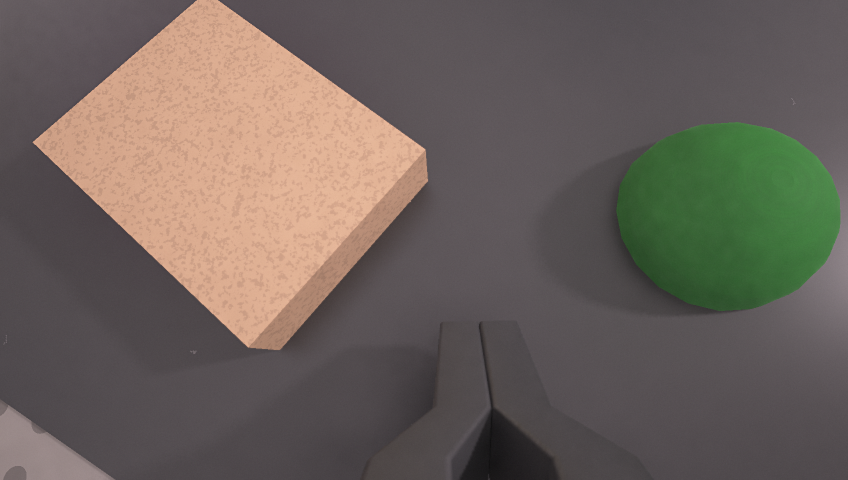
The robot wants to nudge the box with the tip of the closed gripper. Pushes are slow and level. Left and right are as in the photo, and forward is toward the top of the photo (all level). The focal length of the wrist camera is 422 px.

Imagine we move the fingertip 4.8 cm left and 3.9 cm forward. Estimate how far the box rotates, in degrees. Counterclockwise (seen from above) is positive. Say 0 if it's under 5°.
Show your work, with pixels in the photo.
The push goes from (478, 356) to (313, 220).
In the photo, it goes mostly left.
The center of mass is at (241, 162). Projected to the push's height, it's at (244, 165).
The push's line passes through the center of mass.
Pushing left, through the center of mass, slides it with almost no turn.
Answer: 0
